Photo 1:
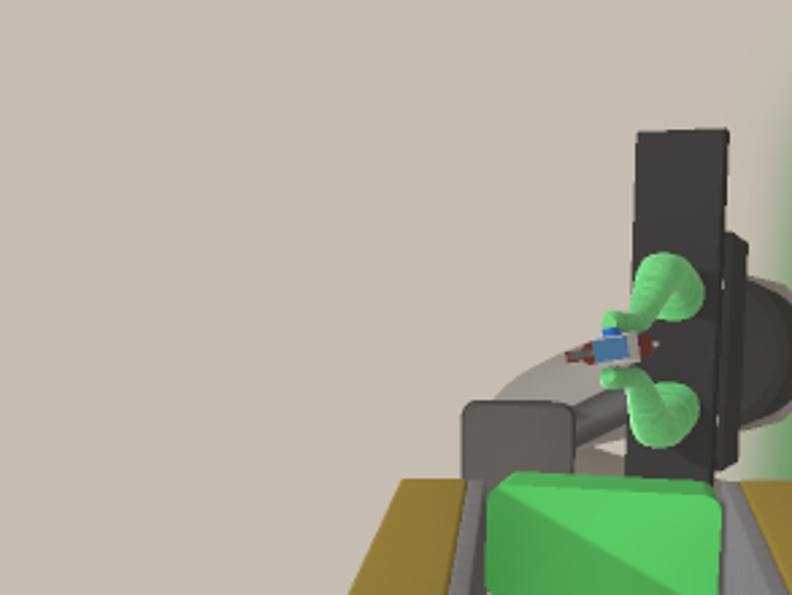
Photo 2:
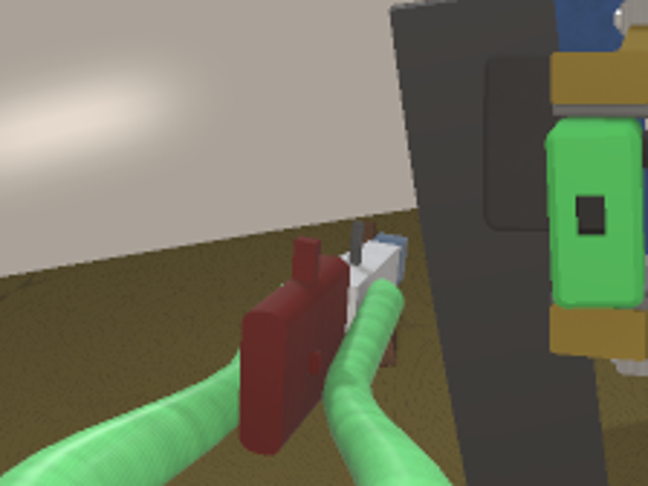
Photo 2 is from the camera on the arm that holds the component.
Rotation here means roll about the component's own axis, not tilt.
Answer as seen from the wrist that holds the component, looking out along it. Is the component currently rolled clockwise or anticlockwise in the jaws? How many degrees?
Clockwise, 10°
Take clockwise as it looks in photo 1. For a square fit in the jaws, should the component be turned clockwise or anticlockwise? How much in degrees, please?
Clockwise, 10°
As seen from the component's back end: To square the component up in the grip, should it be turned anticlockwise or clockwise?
Anticlockwise
